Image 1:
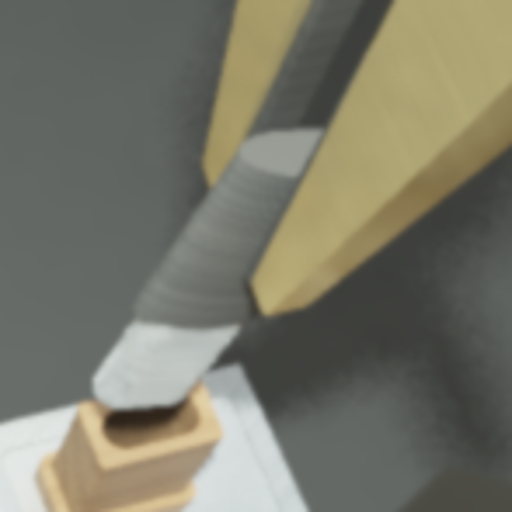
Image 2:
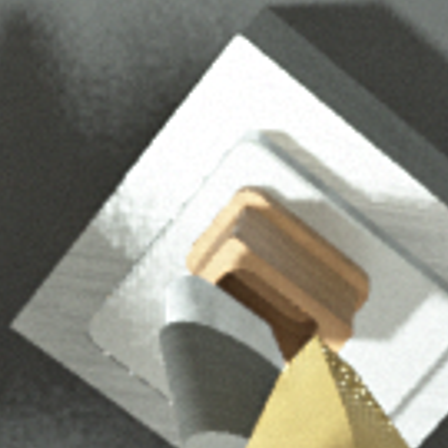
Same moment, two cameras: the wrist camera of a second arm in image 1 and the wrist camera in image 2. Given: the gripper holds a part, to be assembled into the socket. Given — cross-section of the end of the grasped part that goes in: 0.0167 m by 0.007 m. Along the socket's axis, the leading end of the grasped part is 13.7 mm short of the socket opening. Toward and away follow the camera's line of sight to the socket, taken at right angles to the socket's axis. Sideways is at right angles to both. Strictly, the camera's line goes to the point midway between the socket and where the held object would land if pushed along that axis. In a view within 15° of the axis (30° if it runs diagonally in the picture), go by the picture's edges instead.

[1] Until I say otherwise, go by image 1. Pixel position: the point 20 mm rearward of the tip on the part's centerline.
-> (201, 304)
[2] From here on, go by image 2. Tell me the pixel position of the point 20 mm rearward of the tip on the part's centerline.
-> (238, 381)
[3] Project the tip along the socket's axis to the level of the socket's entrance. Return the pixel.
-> (229, 289)
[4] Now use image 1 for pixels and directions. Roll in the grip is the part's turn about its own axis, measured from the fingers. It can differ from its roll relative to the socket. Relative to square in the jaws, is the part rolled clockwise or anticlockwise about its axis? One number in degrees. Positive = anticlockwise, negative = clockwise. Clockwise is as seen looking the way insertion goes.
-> -1
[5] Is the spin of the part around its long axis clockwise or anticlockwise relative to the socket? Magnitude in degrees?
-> 2° clockwise
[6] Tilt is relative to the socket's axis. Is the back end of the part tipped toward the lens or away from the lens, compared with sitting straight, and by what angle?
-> Away from the lens, 13°
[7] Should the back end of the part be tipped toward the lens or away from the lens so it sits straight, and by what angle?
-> Toward the lens, 13°
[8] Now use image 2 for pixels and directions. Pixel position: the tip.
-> (218, 318)
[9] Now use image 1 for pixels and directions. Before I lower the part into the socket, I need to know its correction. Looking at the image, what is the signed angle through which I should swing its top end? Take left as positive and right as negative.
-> 6°
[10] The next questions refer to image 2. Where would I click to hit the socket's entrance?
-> (267, 317)
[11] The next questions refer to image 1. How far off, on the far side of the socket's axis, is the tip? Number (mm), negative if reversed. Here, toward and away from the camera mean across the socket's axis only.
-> -5.0
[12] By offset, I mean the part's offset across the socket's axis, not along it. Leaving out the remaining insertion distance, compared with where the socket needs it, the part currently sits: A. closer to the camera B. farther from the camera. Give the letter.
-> A
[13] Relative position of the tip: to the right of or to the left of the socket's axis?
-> Left
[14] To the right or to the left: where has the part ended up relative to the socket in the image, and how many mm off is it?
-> To the left, 4.5 mm
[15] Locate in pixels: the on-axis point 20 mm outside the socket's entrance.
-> (189, 357)
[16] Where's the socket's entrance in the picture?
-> (151, 421)
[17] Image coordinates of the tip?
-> (138, 389)
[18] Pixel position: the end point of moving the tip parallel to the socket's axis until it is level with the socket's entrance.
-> (114, 431)
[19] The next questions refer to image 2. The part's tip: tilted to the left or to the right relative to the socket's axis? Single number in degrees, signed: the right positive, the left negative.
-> -14
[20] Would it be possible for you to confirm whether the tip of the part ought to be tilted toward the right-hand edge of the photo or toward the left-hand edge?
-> It ought to be tilted toward the right-hand edge.
